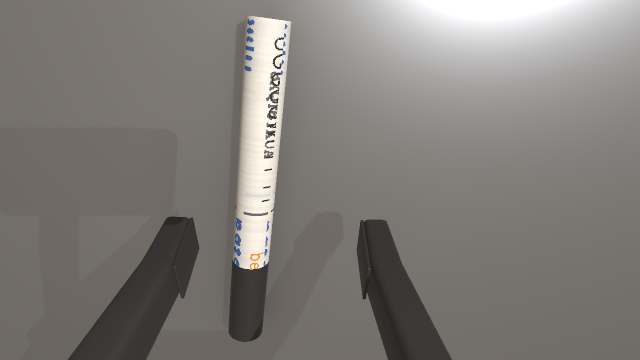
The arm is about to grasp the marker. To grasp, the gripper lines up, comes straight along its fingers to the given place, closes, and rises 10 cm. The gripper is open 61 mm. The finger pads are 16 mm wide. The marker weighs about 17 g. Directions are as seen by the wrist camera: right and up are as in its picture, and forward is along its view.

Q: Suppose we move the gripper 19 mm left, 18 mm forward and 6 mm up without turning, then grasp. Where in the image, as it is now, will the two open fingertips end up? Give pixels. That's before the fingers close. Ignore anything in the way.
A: (164, 212) and (309, 214)

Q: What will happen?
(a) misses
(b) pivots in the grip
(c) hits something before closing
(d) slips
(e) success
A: e
